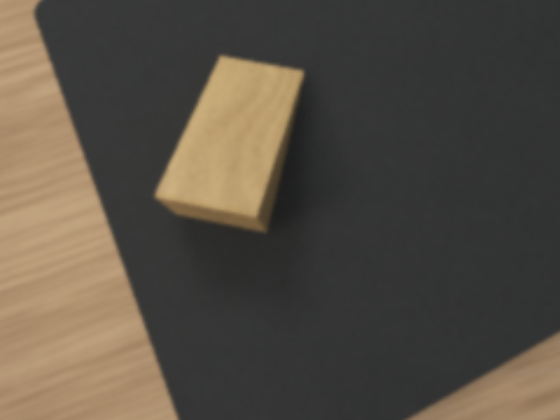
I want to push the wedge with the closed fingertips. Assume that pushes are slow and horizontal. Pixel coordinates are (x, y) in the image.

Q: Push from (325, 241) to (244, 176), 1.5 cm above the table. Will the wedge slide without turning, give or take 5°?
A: No.
